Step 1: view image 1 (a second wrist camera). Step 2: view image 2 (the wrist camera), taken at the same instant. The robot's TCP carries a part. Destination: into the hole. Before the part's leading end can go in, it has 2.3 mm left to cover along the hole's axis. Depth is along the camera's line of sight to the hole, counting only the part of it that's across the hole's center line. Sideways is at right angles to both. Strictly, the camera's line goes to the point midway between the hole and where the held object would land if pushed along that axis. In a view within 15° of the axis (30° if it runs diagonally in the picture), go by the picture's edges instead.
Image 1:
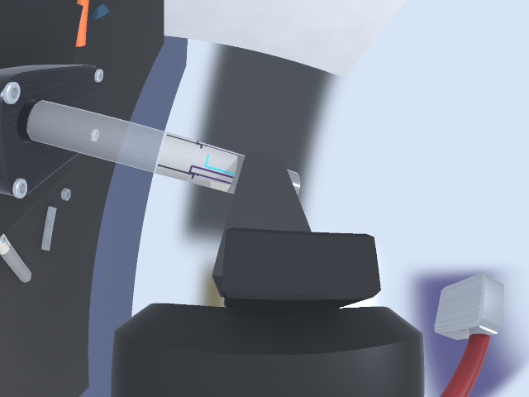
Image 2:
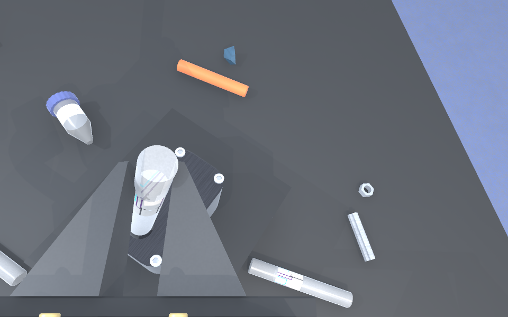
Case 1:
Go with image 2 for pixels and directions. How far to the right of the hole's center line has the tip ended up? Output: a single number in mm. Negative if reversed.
+0.6
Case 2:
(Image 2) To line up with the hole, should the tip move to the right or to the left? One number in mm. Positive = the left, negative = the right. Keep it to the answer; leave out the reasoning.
+0.6
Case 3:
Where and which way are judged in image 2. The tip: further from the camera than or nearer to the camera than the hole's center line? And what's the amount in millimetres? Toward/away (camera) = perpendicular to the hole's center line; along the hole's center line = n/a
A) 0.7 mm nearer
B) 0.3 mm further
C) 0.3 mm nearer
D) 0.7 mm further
D
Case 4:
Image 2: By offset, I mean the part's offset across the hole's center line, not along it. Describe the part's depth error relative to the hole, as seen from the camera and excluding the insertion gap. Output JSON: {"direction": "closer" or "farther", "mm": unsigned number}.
{"direction": "farther", "mm": 0.7}
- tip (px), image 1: (36, 119)
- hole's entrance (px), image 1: (30, 121)
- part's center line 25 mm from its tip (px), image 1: (97, 135)
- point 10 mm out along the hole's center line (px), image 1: (51, 123)
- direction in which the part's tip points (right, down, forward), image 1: [-0.89, -0.24, -0.39]
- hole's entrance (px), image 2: (140, 226)
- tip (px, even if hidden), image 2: (140, 224)
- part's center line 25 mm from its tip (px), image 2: (143, 213)
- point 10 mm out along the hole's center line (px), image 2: (138, 222)
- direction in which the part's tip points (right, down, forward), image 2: [-0.36, 0.39, 0.85]
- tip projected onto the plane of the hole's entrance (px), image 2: (141, 224)
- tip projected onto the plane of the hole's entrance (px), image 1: (31, 119)
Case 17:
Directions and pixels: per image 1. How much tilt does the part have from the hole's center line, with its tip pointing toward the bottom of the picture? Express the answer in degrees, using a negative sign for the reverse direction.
-7
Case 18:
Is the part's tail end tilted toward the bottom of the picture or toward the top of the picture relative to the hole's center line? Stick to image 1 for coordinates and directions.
down
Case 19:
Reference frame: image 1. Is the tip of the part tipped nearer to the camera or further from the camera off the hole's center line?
nearer
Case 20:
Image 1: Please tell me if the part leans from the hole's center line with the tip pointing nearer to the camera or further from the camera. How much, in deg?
8° nearer
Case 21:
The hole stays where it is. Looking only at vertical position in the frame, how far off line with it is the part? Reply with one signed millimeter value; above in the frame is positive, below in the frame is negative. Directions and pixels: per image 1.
+0.7 mm
